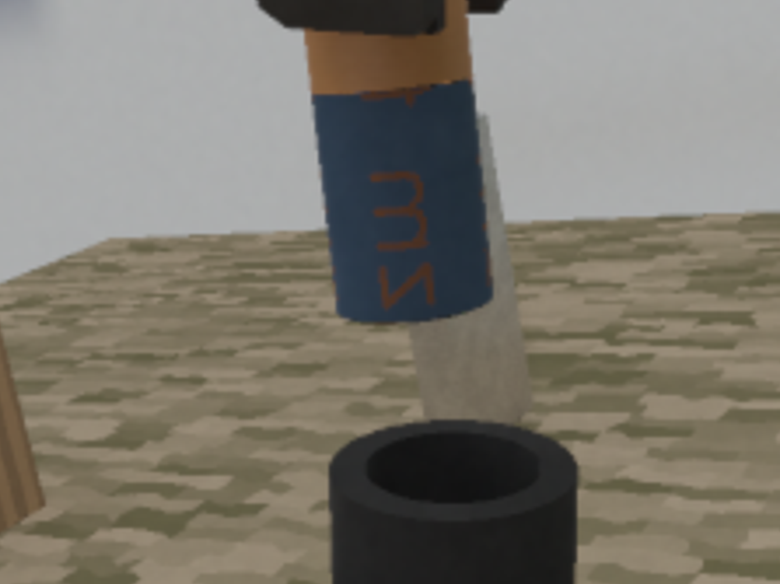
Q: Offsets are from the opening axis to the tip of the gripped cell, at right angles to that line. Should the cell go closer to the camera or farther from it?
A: Farther
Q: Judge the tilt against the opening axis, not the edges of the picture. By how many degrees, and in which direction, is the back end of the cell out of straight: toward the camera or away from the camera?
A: 4°, away from the camera
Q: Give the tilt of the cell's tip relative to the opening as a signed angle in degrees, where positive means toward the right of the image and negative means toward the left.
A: +5°
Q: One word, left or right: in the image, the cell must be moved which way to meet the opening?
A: right
